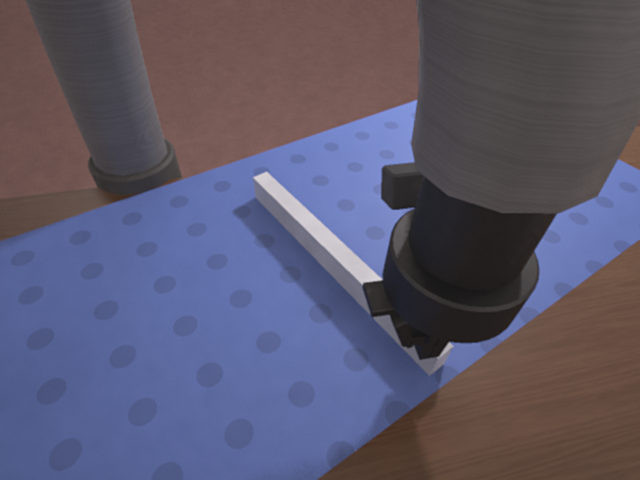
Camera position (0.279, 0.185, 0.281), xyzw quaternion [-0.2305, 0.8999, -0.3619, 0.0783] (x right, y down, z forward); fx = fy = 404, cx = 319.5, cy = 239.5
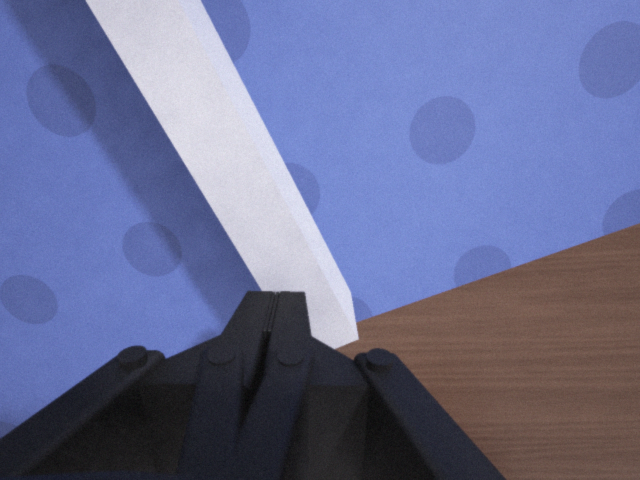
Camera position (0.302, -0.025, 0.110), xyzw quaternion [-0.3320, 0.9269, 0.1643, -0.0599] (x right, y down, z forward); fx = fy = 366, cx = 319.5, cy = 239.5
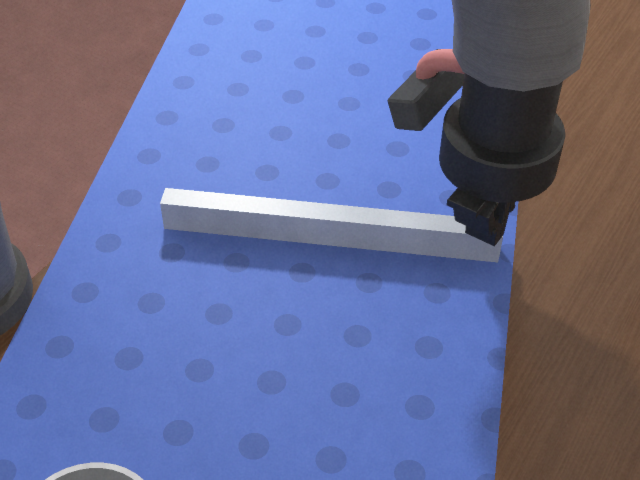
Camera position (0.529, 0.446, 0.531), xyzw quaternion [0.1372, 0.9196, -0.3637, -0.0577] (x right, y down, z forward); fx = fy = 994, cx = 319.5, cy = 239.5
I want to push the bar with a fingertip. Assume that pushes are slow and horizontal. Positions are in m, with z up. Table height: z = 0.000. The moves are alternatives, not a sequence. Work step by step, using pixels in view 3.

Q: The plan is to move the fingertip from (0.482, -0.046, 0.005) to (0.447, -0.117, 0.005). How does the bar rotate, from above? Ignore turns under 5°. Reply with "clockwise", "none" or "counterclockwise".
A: Center of mass: (330, 224)
Path: (176, 249) to (202, 174)
Looking along the push, its line passes 0.106 m left of the center of mass.
Pushing on the left turns it clockwise.
Answer: clockwise

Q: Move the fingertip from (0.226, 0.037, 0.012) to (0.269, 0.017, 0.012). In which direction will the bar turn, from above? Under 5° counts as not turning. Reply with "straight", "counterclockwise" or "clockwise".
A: Center of mass: (330, 224)
Path: (552, 247) to (487, 241)
The line of the push goes through the center of mass.
That leaves almost no lever to turn it.
Answer: straight
